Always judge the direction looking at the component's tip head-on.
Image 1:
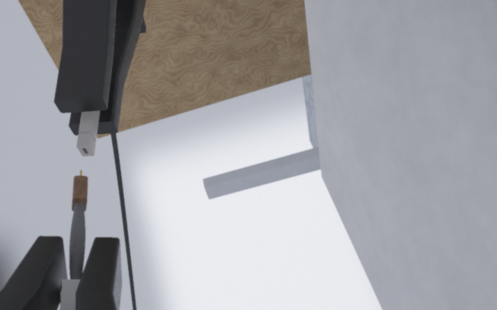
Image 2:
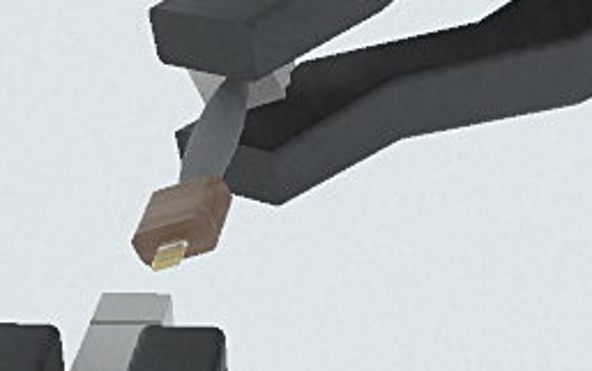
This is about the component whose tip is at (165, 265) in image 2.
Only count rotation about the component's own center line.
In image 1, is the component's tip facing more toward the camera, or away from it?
away

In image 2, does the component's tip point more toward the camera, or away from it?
toward

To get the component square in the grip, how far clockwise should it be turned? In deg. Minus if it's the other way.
14
